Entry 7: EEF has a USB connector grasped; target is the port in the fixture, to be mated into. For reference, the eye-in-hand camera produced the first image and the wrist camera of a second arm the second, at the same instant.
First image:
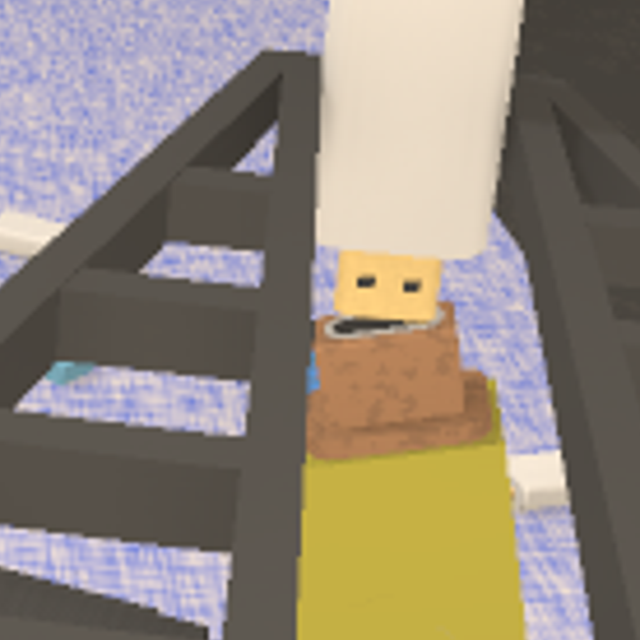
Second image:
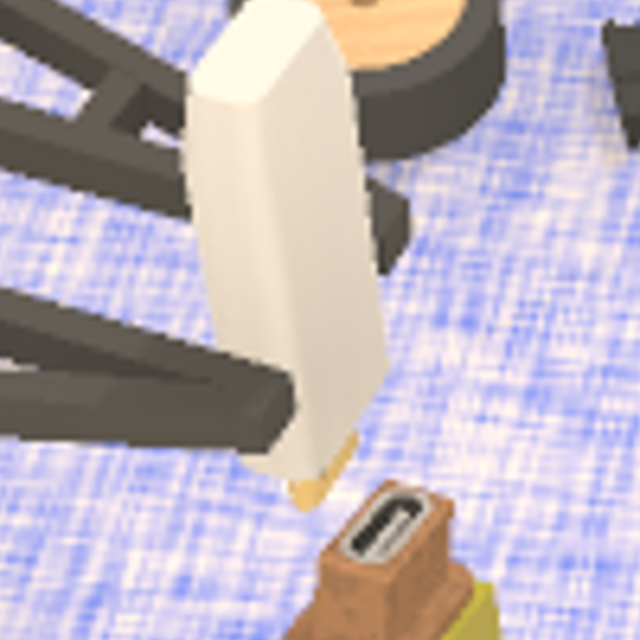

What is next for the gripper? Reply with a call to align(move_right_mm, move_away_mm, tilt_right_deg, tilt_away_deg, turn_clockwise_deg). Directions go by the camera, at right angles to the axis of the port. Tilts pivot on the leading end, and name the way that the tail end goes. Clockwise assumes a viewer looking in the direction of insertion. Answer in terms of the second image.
align(4.9, -1.9, 8, 13, 0)
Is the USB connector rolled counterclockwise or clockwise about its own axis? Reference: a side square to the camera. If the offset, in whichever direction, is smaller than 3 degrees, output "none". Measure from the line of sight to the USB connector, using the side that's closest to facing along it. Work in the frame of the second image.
Clockwise
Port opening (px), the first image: x=383, y=322
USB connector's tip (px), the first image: x=383, y=313
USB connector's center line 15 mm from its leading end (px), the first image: x=407, y=143
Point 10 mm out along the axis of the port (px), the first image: x=367, y=214
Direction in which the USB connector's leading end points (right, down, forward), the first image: [-0.08, 0.96, 0.28]
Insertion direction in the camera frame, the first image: [0.17, 0.96, 0.23]
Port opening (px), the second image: x=386, y=525
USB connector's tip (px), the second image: x=325, y=473
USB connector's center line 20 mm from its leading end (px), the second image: x=296, y=296
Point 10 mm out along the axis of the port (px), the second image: x=393, y=421
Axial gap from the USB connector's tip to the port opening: 3 mm
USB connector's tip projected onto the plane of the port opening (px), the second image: x=323, y=508
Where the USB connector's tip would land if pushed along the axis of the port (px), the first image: x=389, y=350
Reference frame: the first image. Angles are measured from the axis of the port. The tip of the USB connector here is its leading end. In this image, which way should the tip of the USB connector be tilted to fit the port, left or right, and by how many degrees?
Right, 14.6 degrees
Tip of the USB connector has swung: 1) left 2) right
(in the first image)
1
